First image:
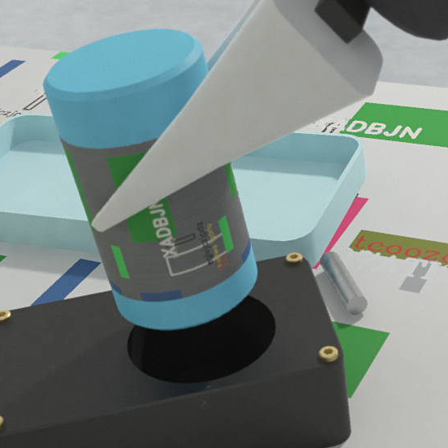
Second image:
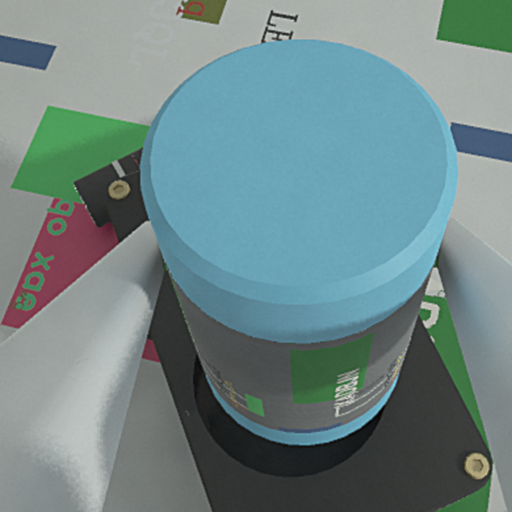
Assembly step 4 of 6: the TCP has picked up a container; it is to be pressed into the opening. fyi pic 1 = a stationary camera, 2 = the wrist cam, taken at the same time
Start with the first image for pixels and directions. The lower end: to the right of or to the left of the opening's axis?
Left
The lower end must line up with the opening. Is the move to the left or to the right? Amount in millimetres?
Right, 1.5 mm
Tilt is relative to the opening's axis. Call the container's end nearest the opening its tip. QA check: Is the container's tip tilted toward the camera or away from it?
The tip is tilted 2° toward the camera.
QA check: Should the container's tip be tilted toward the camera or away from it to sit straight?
The tip should be tilted 2° away from the camera.
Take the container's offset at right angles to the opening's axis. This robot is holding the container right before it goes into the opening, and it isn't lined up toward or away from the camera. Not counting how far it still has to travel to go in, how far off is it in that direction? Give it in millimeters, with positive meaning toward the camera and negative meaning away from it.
-4.1 mm
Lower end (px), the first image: (188, 288)
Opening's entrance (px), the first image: (201, 333)
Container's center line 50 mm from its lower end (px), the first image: (152, 166)
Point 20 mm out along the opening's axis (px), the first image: (192, 289)
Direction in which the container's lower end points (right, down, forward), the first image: [0.18, 0.83, 0.52]
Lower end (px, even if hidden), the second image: (302, 345)
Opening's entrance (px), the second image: (291, 373)
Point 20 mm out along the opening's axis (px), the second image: (289, 354)
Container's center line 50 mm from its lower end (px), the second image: (300, 258)
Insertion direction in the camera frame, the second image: [0.01, 0.45, 0.89]
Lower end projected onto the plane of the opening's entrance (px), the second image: (302, 362)
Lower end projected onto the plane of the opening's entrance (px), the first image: (196, 328)
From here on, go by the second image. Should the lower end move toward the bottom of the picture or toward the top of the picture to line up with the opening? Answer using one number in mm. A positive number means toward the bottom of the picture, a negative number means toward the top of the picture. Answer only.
+3.0
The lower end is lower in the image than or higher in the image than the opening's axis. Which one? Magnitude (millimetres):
Higher, 3.0 mm
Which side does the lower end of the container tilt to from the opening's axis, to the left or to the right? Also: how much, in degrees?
0°
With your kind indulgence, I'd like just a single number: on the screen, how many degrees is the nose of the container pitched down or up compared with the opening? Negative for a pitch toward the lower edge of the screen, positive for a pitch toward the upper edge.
-5°
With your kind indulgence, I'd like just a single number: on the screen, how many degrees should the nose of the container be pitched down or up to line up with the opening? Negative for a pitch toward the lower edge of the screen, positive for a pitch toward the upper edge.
+5°
